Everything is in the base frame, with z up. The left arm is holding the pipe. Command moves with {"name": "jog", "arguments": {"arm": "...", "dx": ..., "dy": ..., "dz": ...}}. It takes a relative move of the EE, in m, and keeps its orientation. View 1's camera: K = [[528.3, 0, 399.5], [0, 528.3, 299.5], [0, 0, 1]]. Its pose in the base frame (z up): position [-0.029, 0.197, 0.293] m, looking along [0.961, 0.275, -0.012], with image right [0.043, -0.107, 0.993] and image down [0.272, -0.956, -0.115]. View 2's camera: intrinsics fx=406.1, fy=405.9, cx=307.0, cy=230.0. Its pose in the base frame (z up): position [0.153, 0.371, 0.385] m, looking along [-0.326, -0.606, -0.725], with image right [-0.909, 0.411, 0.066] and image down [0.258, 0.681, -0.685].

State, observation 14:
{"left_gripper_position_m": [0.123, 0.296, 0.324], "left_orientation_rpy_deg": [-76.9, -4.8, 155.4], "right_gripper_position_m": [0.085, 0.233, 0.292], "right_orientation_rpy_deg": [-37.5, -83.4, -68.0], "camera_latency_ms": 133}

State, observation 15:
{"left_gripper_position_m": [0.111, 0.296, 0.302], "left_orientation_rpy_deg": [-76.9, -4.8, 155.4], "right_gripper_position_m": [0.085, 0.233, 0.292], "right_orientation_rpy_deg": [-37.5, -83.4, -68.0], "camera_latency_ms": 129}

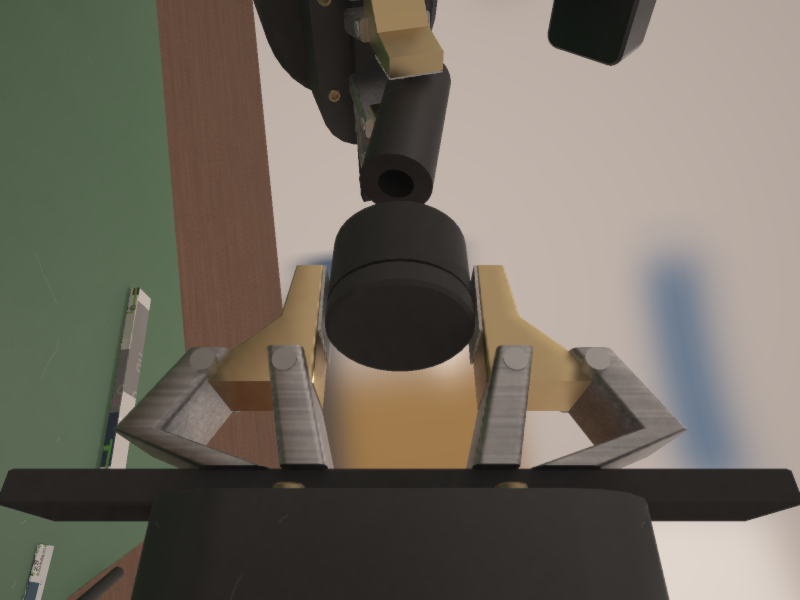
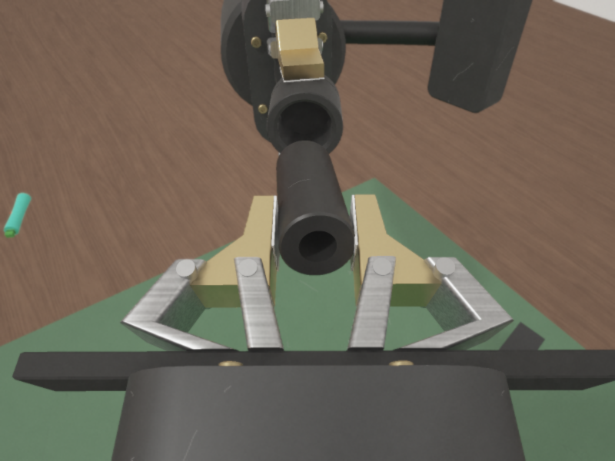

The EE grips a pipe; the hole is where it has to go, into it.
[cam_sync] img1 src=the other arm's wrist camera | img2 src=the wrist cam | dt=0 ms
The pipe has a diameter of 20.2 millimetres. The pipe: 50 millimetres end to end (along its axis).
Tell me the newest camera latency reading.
129 ms
